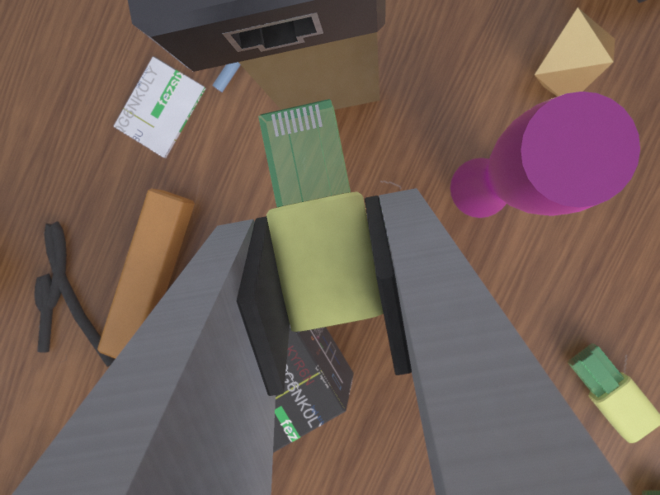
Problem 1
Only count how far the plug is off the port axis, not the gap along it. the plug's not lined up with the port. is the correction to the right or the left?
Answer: to the left

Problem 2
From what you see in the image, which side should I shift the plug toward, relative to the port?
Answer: The left

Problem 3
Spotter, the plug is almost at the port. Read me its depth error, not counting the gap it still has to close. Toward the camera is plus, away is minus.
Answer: -6.5 mm

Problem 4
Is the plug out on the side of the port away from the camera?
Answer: Yes

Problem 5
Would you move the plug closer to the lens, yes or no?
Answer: Yes
